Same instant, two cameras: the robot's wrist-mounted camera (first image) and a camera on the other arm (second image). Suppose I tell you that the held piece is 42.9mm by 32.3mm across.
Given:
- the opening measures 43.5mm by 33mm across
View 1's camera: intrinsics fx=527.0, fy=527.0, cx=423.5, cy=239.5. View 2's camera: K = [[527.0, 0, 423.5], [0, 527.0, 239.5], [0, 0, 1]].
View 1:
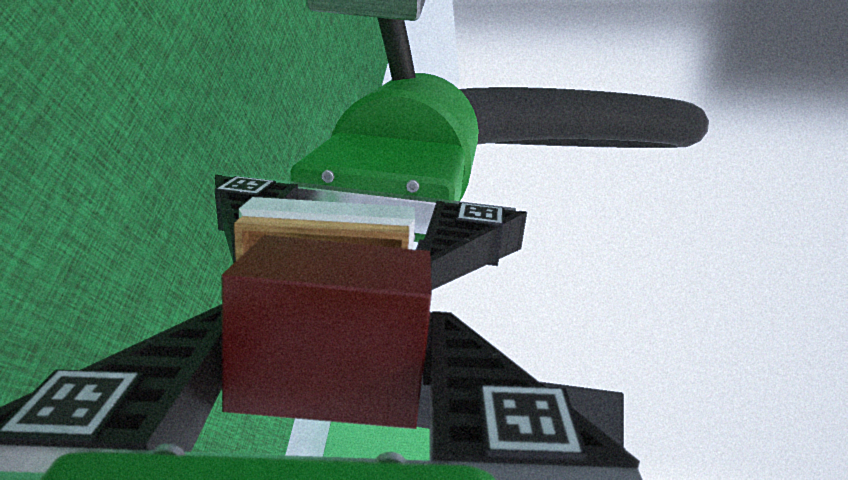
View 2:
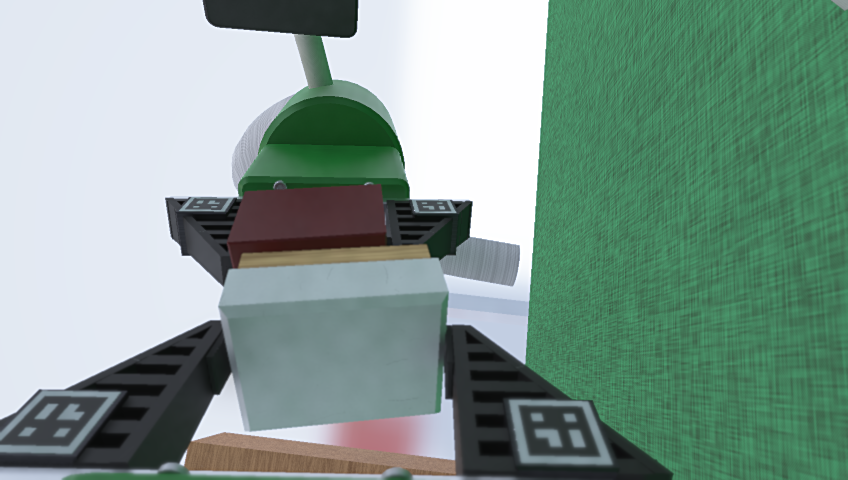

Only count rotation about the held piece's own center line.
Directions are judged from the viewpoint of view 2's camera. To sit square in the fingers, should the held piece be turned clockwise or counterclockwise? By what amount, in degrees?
Clockwise, 4°

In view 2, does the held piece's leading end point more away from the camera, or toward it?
Toward

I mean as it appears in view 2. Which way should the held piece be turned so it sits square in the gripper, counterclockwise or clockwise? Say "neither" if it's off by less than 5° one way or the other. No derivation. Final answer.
neither

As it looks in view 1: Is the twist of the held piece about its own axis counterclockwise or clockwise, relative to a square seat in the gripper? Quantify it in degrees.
Clockwise, 4°
